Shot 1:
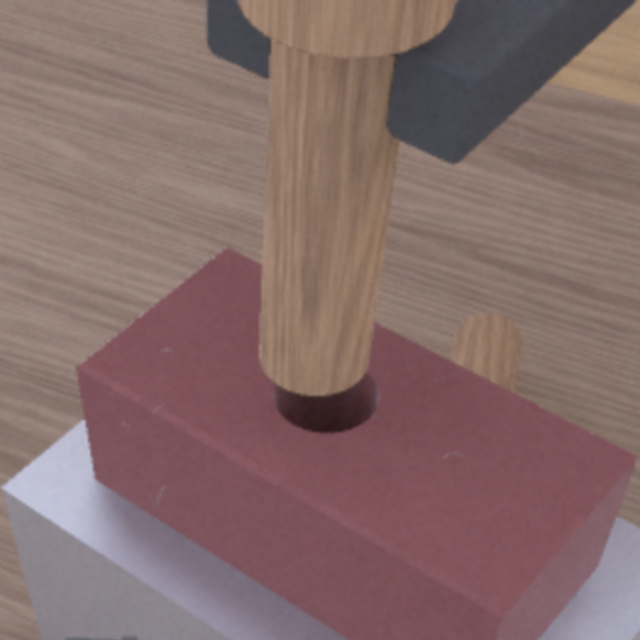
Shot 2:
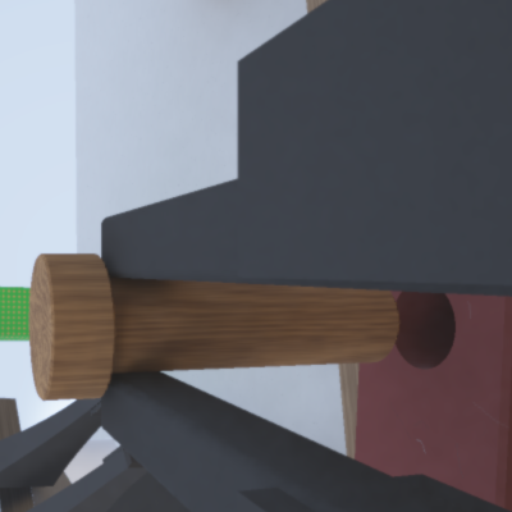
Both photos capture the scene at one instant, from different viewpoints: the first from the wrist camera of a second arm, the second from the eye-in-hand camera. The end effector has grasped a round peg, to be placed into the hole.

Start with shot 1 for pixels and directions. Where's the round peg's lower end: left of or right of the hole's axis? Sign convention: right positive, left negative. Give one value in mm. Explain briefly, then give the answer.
Tip at (313, 363), hole at (326, 394)
Gap along the axis ≈ 10.6 mm
Pushed straight in, it lands at (311, 402)
Its miss has a component of 14.1 px left
Scale that way ≈ 4.85 px/mm
Offset = 14.1 / 4.85 = 2.9 mm
Answer: -2.9
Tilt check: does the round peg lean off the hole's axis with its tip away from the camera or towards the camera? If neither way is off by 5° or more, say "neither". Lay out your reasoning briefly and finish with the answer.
Tip at (313, 363)
50 mm back along its center line: (333, 136)
If it were straight, that would be at (323, 133)
The difference has a component of 2.7 px towards the camera
At about 3.6 px/mm, that's 2.7 / 3.6 = 0.8 mm
Its tail end leans asin(0.8 / 50) = 1° that way, so its tip points away from the camera
Answer: neither
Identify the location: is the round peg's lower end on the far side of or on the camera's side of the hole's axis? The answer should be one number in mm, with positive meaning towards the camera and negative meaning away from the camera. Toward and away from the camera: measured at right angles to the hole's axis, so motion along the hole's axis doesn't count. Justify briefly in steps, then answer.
Shot 1: tip at (313, 363), hole at (326, 394)
Shot 2: tip at (375, 318), hole at (421, 324)
Let g be the gap along the axis, d the offset away from shot 1's camera, and s the offset to the right in shot 1
s ≈ -2.9 mm
In shot 1 it looks 5.9 mm out along the axis: 0.72 g + 0.69 d + 0.01 s = 5.9
In shot 2 it looks 10.4 mm out along the axis: 0.76 g - 0.57 d - 0.32 s = 10.4
Solving: g = 10.6 mm, d = -2.5 mm
Answer: 2.5
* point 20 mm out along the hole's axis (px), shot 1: (330, 318)
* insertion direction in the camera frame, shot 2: [0.97, 0.04, 0.24]
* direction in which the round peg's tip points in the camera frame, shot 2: [0.97, 0.00, 0.25]
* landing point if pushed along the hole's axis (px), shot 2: (411, 319)
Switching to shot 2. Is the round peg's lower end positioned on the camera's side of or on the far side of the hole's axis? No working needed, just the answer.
far side
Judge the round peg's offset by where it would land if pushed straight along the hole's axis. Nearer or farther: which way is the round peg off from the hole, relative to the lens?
Farther
